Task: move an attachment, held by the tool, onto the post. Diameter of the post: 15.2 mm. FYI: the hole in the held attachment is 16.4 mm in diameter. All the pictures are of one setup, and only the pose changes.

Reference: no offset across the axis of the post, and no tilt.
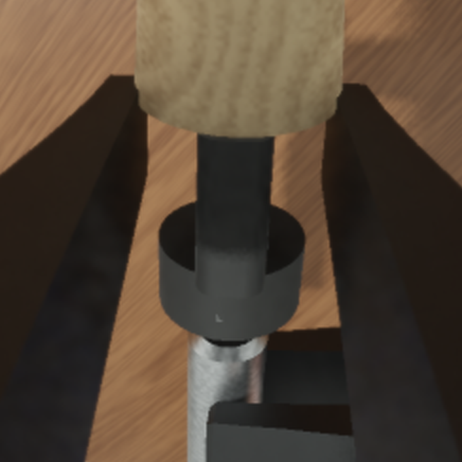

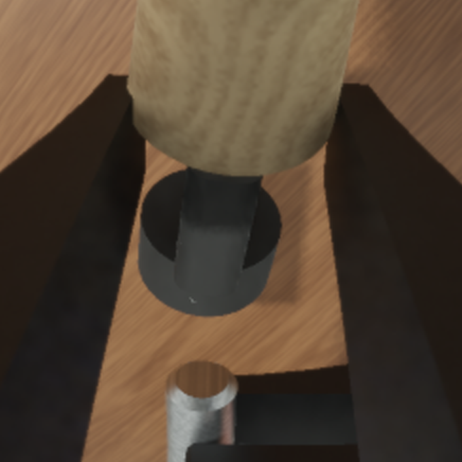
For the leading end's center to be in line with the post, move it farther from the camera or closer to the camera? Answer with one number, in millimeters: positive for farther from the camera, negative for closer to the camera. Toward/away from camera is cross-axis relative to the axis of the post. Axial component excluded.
-5
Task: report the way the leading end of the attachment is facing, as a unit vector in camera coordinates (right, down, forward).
[-0.12, 0.80, 0.58]
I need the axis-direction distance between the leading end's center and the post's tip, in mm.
28 mm

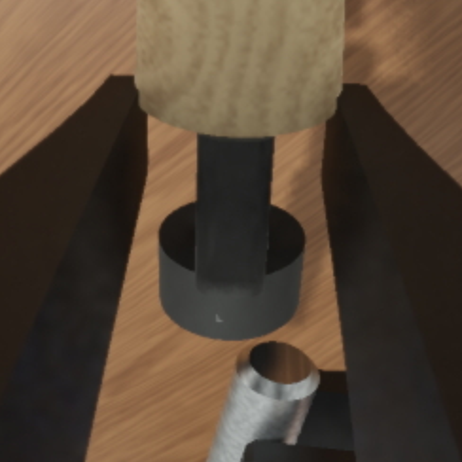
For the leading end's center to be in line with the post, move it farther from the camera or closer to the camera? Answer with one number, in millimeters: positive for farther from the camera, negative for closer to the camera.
-9
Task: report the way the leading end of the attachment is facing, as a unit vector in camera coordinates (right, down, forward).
[-0.03, 0.94, 0.35]
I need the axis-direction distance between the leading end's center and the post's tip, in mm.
5 mm

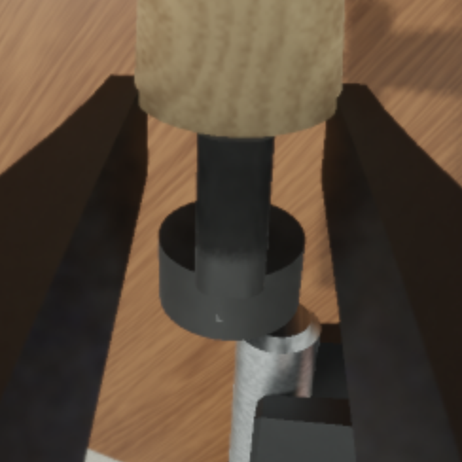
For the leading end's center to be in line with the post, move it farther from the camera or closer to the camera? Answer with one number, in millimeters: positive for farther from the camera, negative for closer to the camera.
-3
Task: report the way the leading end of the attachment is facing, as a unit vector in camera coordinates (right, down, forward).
[-0.03, 0.94, 0.35]
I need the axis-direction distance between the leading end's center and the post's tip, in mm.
2 mm
